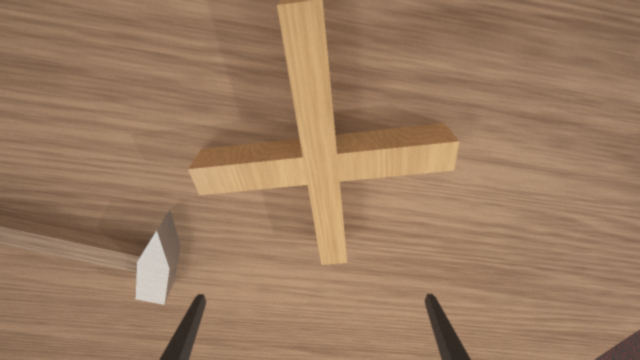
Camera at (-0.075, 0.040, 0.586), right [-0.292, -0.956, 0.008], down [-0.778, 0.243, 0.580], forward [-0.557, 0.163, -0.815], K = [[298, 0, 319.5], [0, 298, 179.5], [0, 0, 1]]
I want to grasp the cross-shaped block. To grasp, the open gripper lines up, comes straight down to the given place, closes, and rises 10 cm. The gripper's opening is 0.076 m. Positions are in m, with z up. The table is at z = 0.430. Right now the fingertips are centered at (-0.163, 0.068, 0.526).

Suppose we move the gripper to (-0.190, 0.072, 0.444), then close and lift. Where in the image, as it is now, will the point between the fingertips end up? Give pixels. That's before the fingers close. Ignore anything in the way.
(322, 203)

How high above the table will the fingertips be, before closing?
0.014 m

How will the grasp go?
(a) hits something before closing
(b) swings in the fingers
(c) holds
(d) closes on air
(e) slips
c

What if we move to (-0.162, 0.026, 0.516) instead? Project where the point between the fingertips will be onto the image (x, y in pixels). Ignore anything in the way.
(428, 248)

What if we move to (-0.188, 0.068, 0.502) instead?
(332, 281)

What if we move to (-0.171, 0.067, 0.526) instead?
(325, 309)

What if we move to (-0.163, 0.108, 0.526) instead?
(211, 317)

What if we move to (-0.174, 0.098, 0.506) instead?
(257, 282)

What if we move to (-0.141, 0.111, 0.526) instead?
(167, 283)
